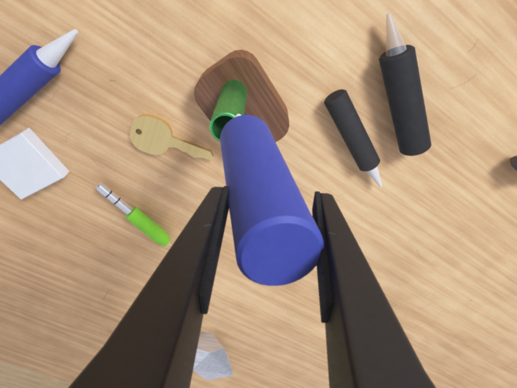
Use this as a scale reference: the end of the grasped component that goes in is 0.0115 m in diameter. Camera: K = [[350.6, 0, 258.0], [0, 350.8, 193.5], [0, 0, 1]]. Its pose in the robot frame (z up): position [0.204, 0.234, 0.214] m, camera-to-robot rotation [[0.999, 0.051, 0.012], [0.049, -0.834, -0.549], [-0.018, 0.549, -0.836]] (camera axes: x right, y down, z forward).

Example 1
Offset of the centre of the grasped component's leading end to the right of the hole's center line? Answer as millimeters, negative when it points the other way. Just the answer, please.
4.4

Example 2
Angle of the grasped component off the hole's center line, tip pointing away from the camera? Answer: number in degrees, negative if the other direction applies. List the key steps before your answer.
Tip at (238, 116)
50 mm back along its center line: (254, 168)
If it were straight, that would be at (227, 176)
The difference has a component of 12.5 px nearer to the camera
At about 2.88 px/mm, that's 12.5 / 2.88 = 4.3 mm
Its rear end leans asin(4.3 / 50) = 5° that way, so its tip points further from the camera
=> 5

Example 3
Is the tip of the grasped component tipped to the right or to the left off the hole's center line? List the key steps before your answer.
Tip at (238, 116)
50 mm back along its center line: (254, 168)
If it were straight, that would be at (227, 176)
The difference has a component of 24.1 px to the right
At about 3.32 px/mm, that's 24.1 / 3.32 = 7.3 mm
Its rear end leans asin(7.3 / 50) = 8° that way, so its tip points to the left
=> Left

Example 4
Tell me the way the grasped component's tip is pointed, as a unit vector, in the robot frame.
[-0.16, -0.06, -0.99]

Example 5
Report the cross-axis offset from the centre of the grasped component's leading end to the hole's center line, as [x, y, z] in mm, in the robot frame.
[-5.8, -7.1, 0.0]

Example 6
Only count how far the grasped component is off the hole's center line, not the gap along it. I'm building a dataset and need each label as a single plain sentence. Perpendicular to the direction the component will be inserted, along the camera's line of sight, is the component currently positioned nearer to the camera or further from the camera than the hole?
It is positioned nearer to the camera.

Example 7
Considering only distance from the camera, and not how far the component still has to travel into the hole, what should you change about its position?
Move it farther from the camera

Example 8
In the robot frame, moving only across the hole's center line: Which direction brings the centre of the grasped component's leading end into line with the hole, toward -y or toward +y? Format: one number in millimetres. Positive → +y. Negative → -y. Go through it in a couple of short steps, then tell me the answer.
Move to the right ≈ -4.4 mm, along [0.98, -0.19, 0.00]
Move further from the camera ≈ 8.1 mm, along [-0.19, -0.98, 0.00]
y: -4.4 × -0.19 + 8.1 × -0.98 = -7.1 mm
=> -7.1

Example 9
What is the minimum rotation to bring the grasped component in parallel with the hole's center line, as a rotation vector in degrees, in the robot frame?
[3, -9, 0]

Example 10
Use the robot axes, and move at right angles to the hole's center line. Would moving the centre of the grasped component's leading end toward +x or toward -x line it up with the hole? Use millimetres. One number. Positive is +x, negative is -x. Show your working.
Move to the right ≈ -4.4 mm, along [0.98, -0.19, 0.00]
Move further from the camera ≈ 8.1 mm, along [-0.19, -0.98, 0.00]
x: -4.4 × 0.98 + 8.1 × -0.19 = -5.9 mm
=> -5.9

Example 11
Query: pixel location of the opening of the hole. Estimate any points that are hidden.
(225, 128)

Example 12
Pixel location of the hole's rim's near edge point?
(228, 115)

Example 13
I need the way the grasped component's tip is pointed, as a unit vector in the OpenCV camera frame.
[-0.14, -0.50, 0.85]

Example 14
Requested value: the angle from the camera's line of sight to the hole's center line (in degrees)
24

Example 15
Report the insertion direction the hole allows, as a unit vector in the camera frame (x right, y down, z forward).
[0.02, -0.55, 0.84]

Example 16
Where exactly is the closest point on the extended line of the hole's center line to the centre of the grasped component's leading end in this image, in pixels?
(224, 131)

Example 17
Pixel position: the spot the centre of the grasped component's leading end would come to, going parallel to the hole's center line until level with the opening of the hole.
(239, 113)

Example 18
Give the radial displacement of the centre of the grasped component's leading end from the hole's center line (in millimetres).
9.2
